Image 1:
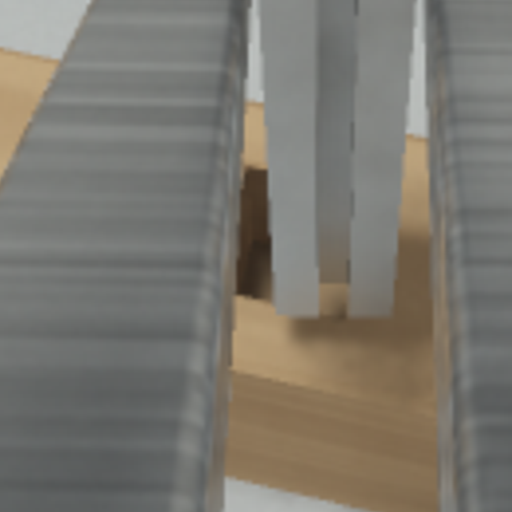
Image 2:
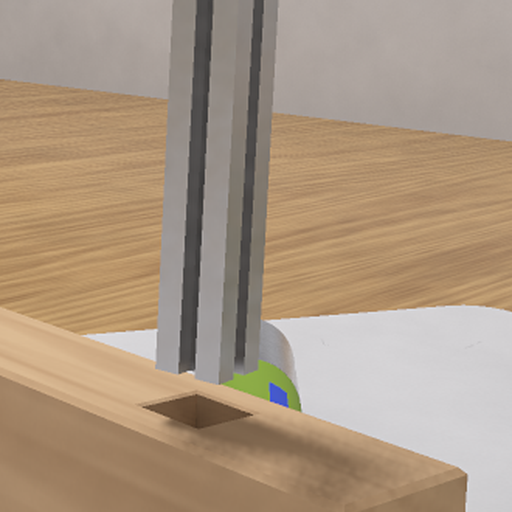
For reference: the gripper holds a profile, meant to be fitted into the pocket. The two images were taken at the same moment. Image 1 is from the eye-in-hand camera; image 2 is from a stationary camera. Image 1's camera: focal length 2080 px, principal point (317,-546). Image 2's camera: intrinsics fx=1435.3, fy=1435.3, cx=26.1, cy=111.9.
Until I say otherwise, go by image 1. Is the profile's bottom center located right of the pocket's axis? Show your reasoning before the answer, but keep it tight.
Bottom at (334,257), pocket at (293,238)
Gap along the axis ≈ 7.3 mm
Pushed straight in, it lands at (333,285)
Its miss has a component of 39.9 px right
Scale that way ≈ 11.04 px/mm
Offset = 39.9 / 11.04 = 3.6 mm
Final answer: yes
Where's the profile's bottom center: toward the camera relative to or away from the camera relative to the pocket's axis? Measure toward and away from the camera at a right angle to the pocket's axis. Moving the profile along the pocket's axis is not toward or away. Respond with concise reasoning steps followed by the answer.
Image 1: bottom at (334,257), pocket at (293,238)
Image 2: bottom at (206,369), pocket at (197,408)
Let g be the gap along the axis, d the offset away from image 1's camera, and s the offset to the right in image 1
s ≈ 3.6 mm
In image 1 it looks -1.7 mm out along the axis: 0.33 g + 0.94 d - 0.03 s = -1.7
In image 2 it looks 5.3 mm out along the axis: 0.95 g + 0.26 d - 0.15 s = 5.3
Solving: g = 7.3 mm, d = -4.3 mm
Final answer: toward
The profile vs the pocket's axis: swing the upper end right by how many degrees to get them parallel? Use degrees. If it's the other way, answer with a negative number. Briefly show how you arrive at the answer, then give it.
Bottom at (334,257)
50 mm back along its center line: (337,6)
If it were straight, that would be at (337,6)
The difference has a component of 0.0 px left
At about 14.53 px/mm, that's 0.0 / 14.53 = 0.0 mm
Its upper end leans asin(0.0 / 50) = 0° that way
Final answer: 0
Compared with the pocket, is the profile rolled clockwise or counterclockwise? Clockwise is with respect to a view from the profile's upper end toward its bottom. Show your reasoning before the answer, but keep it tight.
Across its bottom, its midline runs from (276,256) to (391,258)
Matched to the pocket, that would run from (278,245) to (390,270)
So it's rolled about 11° counterclockwise
Final answer: counterclockwise
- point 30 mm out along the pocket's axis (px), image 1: (289,106)
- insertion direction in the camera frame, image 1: [0.00, 0.64, 0.77]
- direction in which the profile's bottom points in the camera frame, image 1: [0.00, 0.64, 0.77]
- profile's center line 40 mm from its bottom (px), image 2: (221,75)
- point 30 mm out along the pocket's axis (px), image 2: (208,197)
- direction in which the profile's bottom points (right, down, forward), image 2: [-0.04, 0.99, 0.11]
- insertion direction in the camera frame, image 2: [-0.04, 0.99, 0.11]
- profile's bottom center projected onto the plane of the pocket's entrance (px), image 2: (204,421)
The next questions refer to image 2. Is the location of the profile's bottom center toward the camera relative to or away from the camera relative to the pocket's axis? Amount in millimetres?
toward, 5.5 mm
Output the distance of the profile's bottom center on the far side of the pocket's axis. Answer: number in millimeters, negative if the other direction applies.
-5.5
